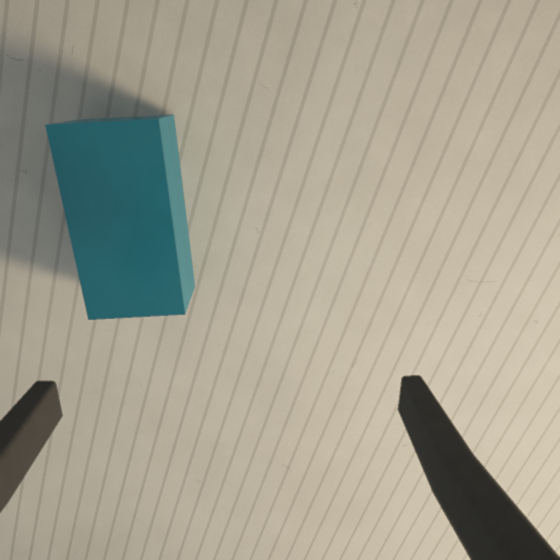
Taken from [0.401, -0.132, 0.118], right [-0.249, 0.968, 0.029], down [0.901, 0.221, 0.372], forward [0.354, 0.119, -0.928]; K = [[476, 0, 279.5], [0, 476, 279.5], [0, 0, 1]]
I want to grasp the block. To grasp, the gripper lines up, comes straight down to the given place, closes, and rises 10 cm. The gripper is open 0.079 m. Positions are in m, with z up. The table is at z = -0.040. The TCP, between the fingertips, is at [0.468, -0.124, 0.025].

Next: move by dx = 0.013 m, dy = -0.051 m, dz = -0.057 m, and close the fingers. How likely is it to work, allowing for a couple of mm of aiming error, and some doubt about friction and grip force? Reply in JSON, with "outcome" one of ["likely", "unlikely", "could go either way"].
{"outcome": "unlikely"}
